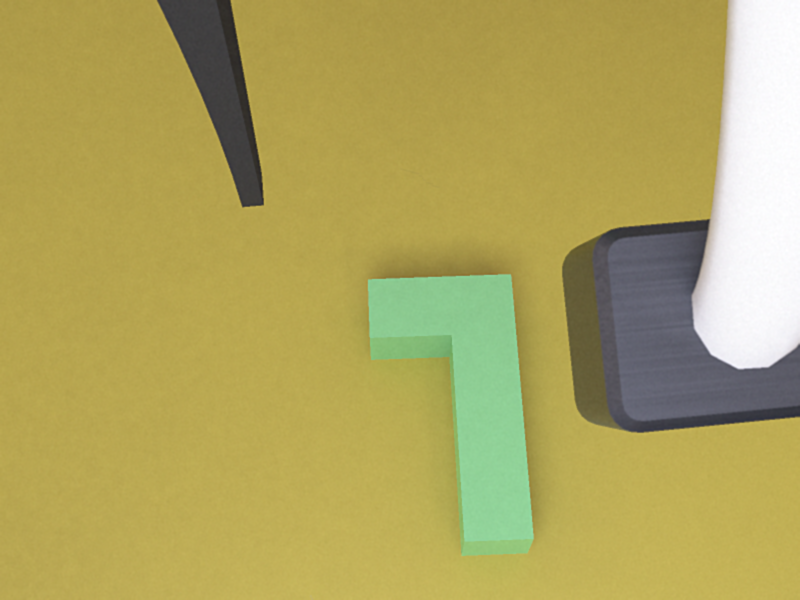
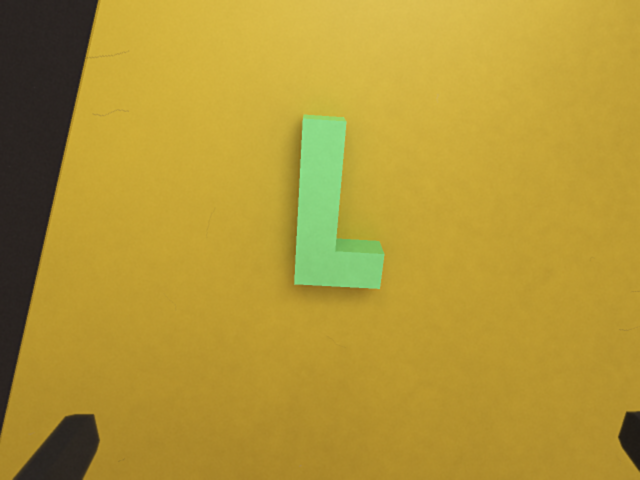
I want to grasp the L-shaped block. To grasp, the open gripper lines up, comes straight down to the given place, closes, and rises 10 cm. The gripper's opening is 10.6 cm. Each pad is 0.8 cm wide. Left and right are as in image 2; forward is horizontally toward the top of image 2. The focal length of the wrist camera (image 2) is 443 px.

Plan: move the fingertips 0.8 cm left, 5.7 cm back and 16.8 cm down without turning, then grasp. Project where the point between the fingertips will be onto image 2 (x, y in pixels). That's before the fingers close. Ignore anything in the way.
[316, 289]

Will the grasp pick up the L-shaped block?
No.
